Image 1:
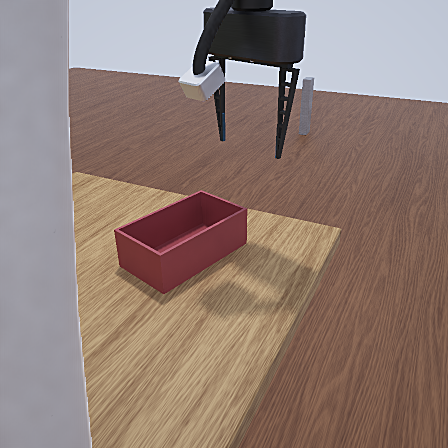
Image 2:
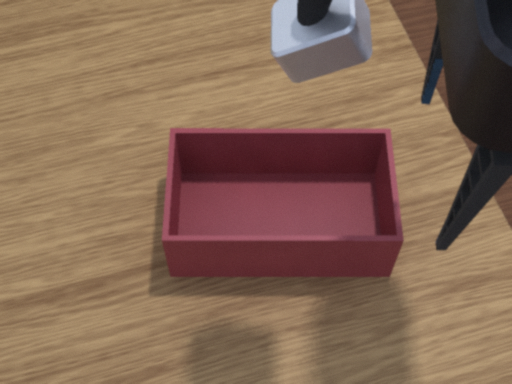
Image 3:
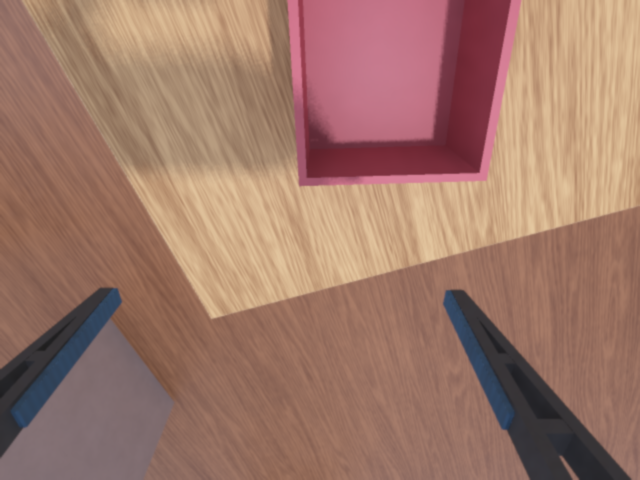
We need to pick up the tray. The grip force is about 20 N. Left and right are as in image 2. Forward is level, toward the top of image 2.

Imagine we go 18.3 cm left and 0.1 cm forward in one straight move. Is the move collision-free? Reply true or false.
true
